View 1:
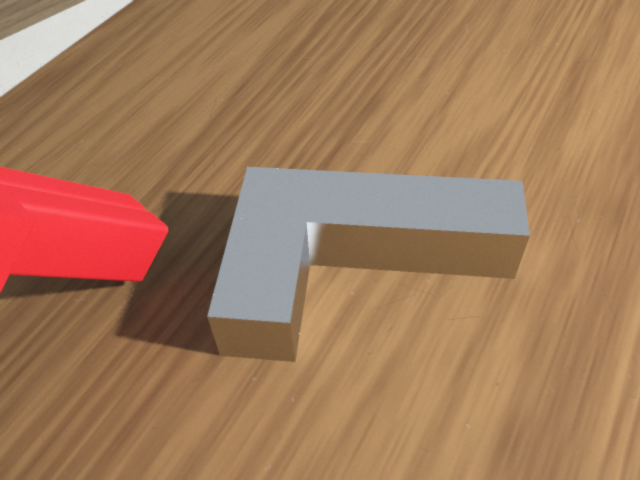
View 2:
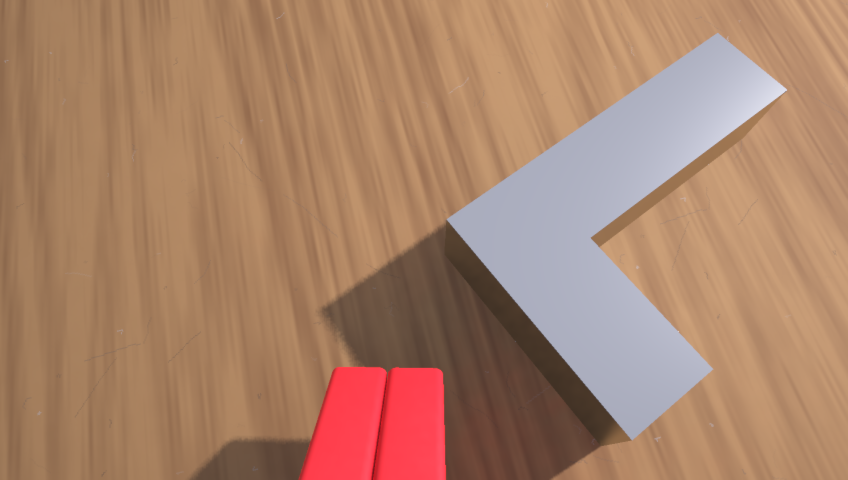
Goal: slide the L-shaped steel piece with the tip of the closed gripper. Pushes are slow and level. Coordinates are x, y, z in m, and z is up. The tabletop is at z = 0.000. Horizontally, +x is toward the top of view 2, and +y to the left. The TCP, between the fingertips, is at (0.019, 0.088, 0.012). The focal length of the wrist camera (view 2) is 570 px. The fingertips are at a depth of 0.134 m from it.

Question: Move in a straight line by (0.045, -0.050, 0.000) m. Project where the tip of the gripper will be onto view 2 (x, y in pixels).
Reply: (580, 230)

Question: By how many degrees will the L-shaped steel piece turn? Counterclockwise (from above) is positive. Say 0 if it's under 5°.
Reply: 0

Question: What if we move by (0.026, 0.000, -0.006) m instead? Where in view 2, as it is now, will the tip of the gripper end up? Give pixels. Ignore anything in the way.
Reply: (392, 306)

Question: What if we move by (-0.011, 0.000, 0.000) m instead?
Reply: (387, 460)
